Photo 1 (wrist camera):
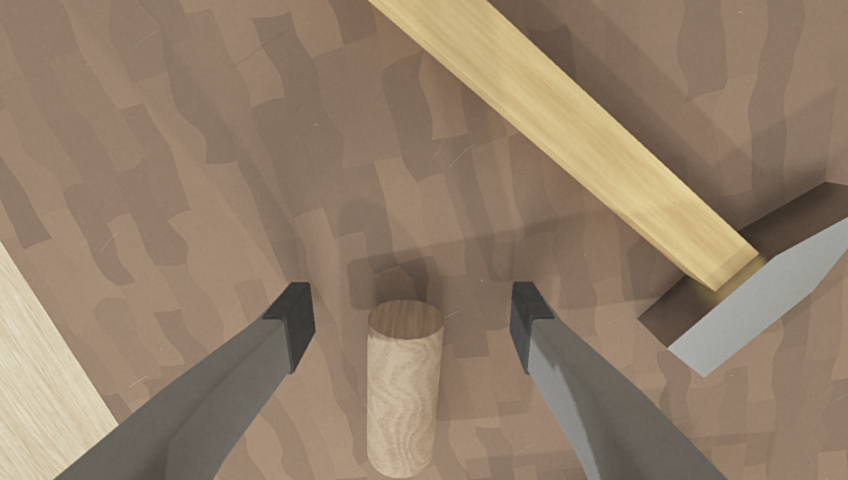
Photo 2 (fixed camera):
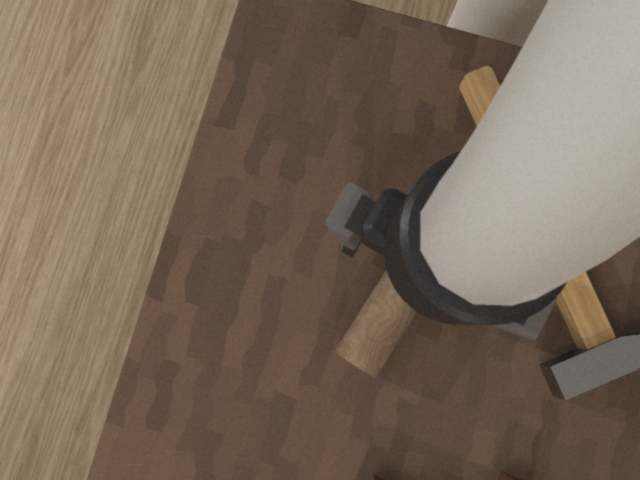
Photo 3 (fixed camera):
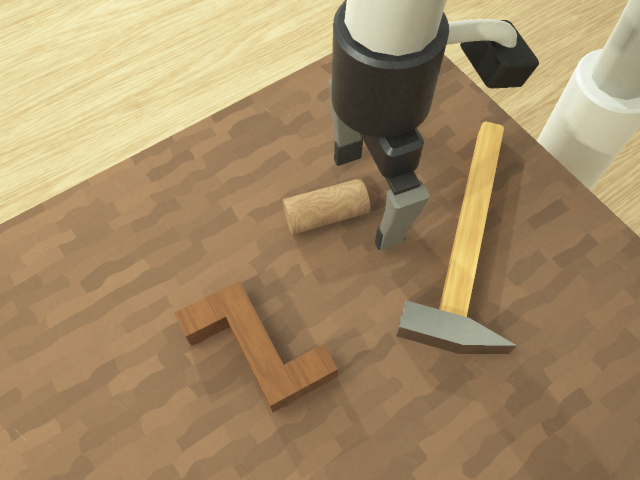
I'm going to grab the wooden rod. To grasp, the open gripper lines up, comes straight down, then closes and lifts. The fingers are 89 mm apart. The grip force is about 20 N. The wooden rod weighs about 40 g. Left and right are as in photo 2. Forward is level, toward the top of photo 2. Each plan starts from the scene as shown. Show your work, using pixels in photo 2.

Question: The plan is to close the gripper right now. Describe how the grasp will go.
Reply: Open fingertips: [361, 242] and [471, 302]
Their height above the table: 13 mm
Way in: clear.
The fingers overlap it by 20 mm from their tips.
Width at the pads: 33 mm
Once gripped, the pads press on it head-on.
Weight: about 40 g
Center of mass: [383, 319], 35 mm horizontally from the middle of where it's gripped
The pads can hold that.
Answer: It's held firmly, and lifts cleanly.

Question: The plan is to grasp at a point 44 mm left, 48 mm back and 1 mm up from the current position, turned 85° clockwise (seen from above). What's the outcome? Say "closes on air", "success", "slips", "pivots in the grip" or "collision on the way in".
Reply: Open fingertips: [328, 399] and [380, 283]
Their height above the table: 14 mm
Way in: a finger hits the wooden rod at [400, 287].
Answer: collision on the way in

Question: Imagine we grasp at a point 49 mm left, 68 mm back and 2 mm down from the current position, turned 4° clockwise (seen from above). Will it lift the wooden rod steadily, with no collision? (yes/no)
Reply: Open fingertips: [294, 334] and [401, 404]
Their height above the table: 12 mm
Way in: clear.
The fingers overlap it by 22 mm from their tips.
Width at the pads: 33 mm
Once gripped, the pads press on it head-on.
Weight: about 40 g
Center of mass: [383, 319], 36 mm horizontally from the middle of where it's gripped
The pads can hold that.
Answer: yes

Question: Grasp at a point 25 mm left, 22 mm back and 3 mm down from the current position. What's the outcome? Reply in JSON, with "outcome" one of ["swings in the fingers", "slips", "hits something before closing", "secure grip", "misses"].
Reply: Open fingertips: [326, 272] and [436, 333]
Their height above the table: 11 mm
Way in: clear.
The fingers overlap it by 23 mm from their tips.
Width at the pads: 33 mm
Once gripped, the pads press on it head-on.
Weight: about 40 g
Center of mass: [383, 319], 10 mm horizontally from the middle of where it's gripped
The pads can hold that.
Answer: {"outcome": "secure grip"}

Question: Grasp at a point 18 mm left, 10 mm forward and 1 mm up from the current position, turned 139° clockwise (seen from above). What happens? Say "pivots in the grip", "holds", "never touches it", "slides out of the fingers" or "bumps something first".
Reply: Open fingertips: [329, 271] and [451, 246]
Their height above the table: 14 mm
Way in: clear.
The fingers overlap it by 19 mm from their tips.
They meet a corner or a slope.
That's too steep for friction to hold.
Answer: slides out of the fingers
